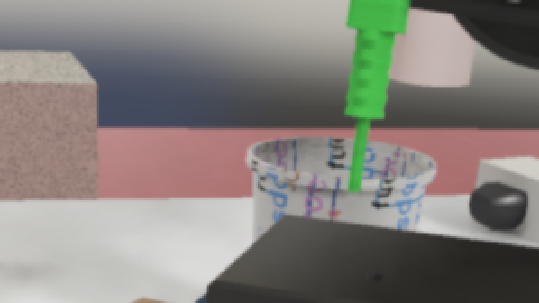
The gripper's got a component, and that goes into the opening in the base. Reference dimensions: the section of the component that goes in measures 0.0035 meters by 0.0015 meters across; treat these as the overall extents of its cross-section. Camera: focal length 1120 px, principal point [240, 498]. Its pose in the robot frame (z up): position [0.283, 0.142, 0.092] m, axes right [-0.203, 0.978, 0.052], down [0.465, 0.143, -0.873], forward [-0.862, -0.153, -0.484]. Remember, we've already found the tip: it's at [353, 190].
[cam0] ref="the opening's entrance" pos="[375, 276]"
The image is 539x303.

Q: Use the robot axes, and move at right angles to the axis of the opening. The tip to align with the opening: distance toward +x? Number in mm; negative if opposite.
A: 3
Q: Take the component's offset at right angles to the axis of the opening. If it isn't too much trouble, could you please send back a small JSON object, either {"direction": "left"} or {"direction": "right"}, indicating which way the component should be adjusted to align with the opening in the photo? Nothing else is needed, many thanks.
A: {"direction": "right"}
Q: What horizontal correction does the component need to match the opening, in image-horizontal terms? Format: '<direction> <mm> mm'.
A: right 4 mm
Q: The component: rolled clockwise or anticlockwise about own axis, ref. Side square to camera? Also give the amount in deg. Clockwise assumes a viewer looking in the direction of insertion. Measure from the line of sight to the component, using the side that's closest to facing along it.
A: Can't tell exactly from this view: somewhere between 26.0° clockwise and 8.0° anticlockwise. A closer look or another angle would help.
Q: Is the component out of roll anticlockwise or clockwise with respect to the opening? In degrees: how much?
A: Can't tell exactly from this view: somewhere between 25.0° clockwise and 9.0° anticlockwise. A closer look or another angle would help.
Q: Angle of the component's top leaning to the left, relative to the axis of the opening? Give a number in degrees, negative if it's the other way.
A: -2.2
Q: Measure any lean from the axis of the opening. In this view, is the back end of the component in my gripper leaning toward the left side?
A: No
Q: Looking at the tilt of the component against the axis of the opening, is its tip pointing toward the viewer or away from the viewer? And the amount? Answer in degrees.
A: toward, 7.3°
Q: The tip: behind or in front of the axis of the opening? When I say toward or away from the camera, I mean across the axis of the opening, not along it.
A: behind
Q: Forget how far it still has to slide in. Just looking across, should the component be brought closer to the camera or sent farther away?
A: closer
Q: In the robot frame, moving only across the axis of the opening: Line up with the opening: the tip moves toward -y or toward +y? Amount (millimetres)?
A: +y, 5 mm
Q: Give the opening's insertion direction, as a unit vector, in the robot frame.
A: [0.00, 0.00, -1.00]
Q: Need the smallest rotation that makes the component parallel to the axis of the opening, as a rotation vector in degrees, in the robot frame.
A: [2, 7, 0]
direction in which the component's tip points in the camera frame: [-0.11, 0.92, 0.37]
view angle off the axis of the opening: 72.7°
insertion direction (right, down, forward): [-0.05, 0.87, 0.48]
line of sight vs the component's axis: 84.0°
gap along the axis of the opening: 11 mm
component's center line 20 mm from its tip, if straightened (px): [369, 39]
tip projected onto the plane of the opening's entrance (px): [346, 265]
